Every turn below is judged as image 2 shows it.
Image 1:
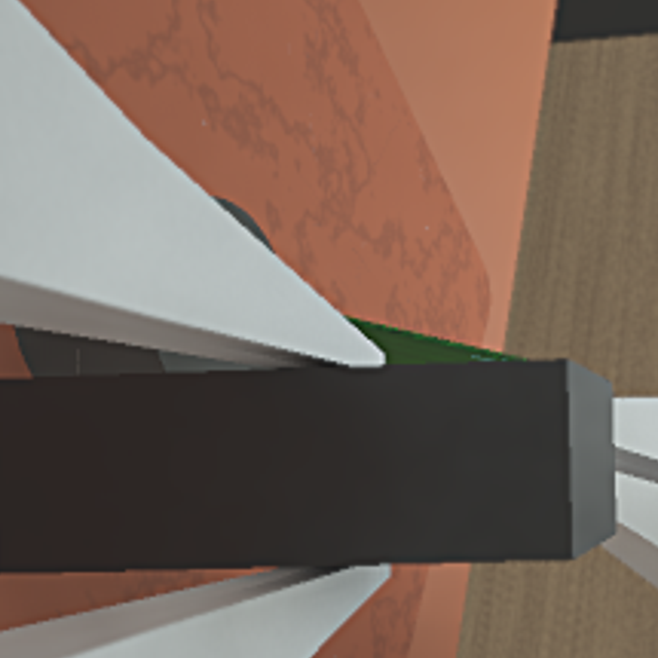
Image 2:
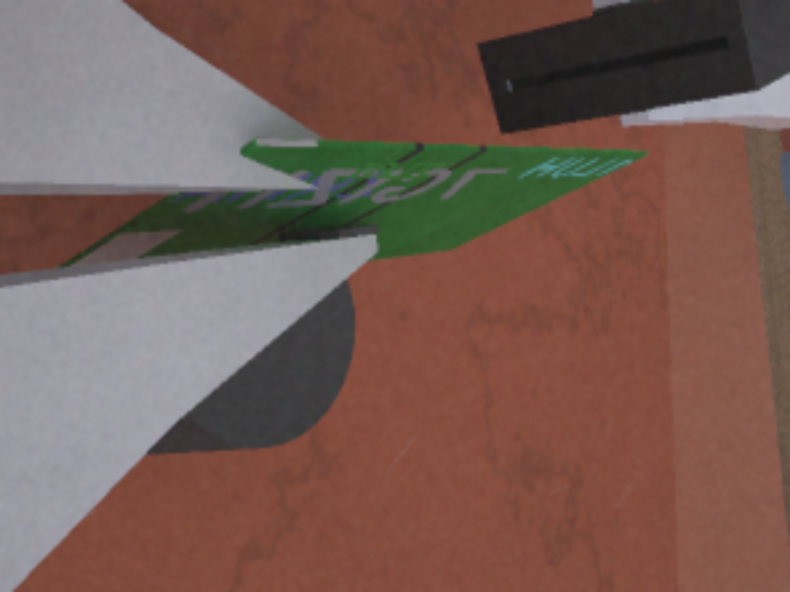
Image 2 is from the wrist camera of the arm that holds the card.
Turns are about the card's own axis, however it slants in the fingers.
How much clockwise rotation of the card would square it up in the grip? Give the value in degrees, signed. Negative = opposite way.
19

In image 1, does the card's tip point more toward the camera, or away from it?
Toward

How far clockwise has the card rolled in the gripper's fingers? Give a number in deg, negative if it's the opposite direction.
-19
